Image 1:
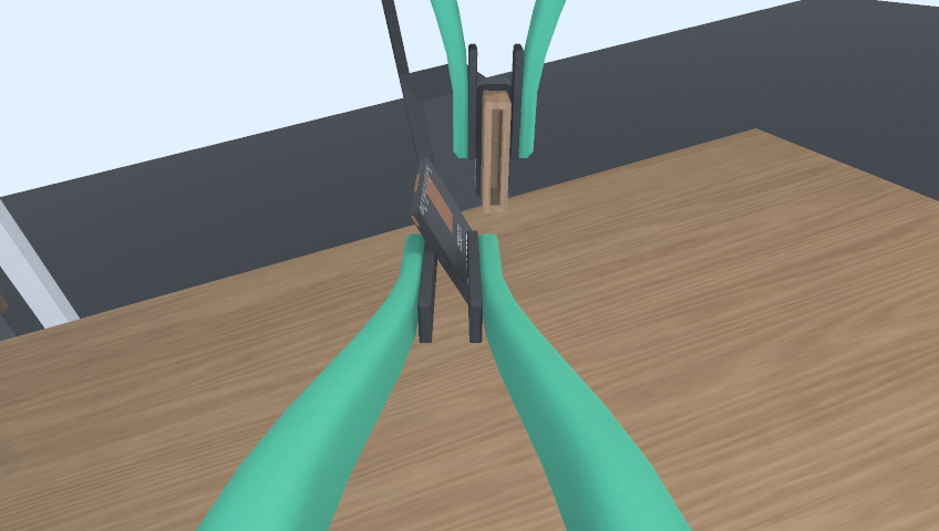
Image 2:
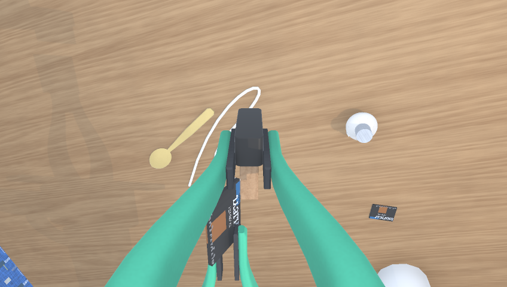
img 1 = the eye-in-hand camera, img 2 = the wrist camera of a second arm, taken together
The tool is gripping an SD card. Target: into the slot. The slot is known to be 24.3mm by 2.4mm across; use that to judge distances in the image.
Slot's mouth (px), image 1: [496, 160]
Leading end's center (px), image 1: [449, 201]
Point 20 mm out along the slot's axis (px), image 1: [501, 188]
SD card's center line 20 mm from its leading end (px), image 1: [448, 237]
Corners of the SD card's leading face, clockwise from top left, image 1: [419, 160], [427, 156], [477, 238], [470, 242]
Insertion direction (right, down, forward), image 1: [-0.02, -0.47, 0.88]
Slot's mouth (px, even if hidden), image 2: [249, 178]
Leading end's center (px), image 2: [222, 190]
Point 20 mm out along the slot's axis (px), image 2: [249, 220]
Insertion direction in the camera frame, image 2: [0.00, -0.91, -0.41]
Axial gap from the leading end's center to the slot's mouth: 10 mm
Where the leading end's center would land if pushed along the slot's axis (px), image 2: [222, 170]
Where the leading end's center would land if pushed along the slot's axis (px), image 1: [450, 186]
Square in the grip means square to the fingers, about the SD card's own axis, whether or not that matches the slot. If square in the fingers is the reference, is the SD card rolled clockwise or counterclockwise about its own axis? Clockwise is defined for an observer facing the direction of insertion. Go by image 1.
Counterclockwise
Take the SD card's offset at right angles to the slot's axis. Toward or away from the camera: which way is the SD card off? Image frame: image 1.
Away from the camera
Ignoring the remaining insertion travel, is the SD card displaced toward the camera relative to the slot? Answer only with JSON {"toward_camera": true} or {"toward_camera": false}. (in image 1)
{"toward_camera": false}
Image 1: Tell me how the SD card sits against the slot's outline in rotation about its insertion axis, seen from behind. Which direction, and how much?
Counterclockwise, 29 degrees
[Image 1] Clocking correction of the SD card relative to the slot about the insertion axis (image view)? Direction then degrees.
CW 29 deg
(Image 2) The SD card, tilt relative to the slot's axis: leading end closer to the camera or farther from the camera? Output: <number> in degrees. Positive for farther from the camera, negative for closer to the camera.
0
